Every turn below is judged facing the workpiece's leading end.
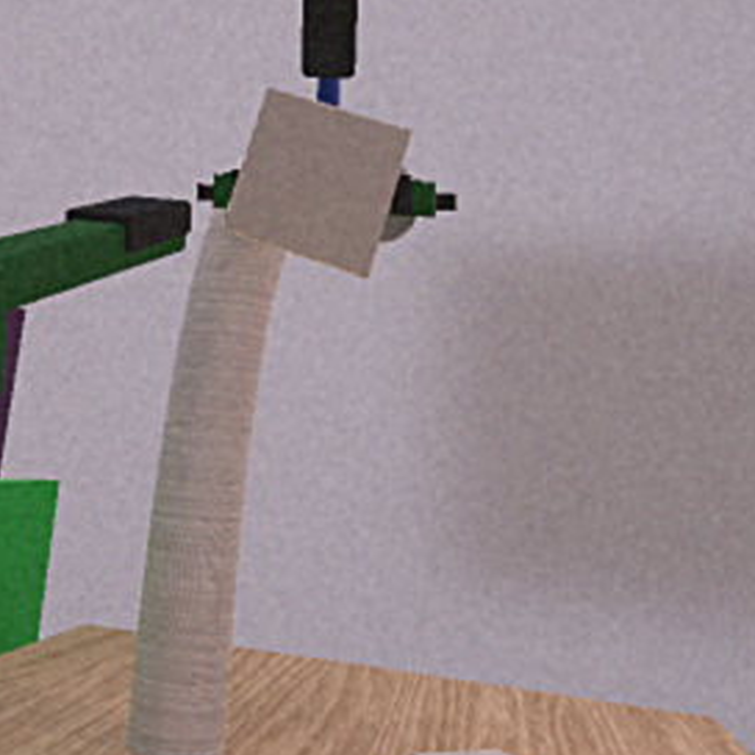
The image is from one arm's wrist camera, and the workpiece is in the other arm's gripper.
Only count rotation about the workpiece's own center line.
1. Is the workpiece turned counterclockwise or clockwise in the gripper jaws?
Clockwise
